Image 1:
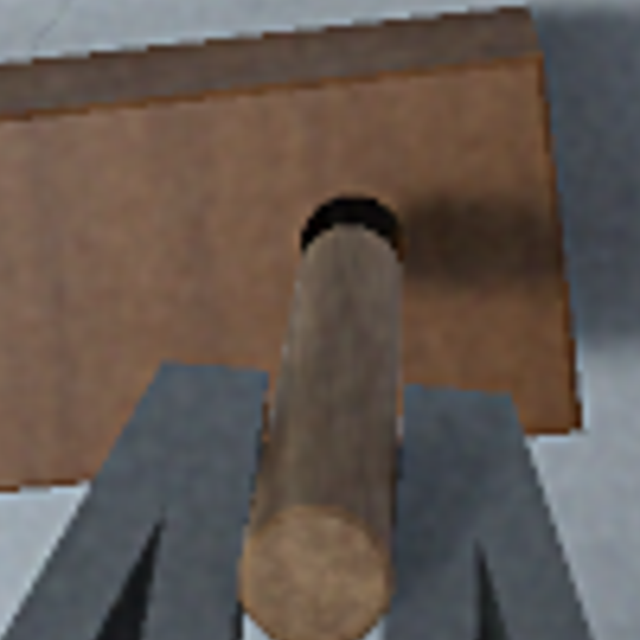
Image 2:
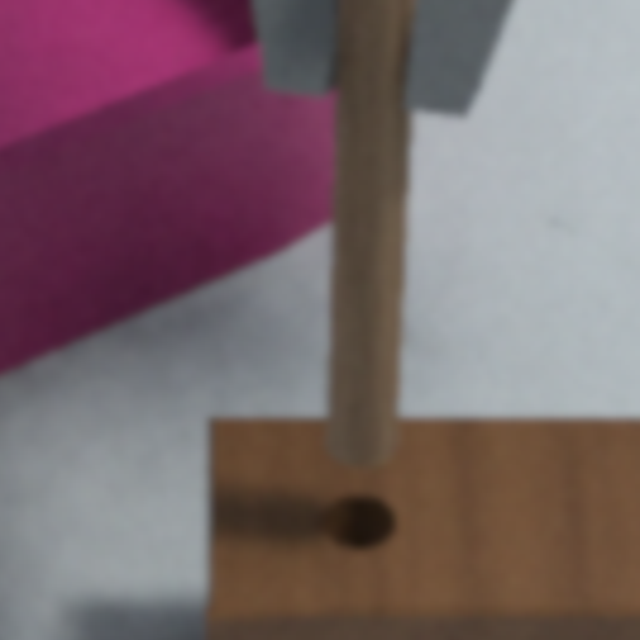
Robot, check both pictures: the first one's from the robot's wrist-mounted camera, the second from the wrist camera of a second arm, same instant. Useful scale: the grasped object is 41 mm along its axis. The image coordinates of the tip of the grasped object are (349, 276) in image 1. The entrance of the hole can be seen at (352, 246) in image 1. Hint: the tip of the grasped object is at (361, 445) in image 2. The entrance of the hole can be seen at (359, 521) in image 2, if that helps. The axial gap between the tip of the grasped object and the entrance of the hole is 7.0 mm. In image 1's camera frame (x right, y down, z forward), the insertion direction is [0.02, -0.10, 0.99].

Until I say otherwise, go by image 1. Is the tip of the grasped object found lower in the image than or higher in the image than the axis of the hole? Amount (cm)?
0.0 cm
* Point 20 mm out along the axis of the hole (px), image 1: (340, 353)
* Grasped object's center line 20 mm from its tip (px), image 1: (336, 396)
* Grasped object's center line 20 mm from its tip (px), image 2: (370, 202)
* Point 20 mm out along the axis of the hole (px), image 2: (368, 289)
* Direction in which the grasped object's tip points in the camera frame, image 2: [-0.08, 0.73, 0.68]
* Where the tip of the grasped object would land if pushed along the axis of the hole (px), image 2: (358, 523)
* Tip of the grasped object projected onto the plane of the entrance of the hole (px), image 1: (353, 242)
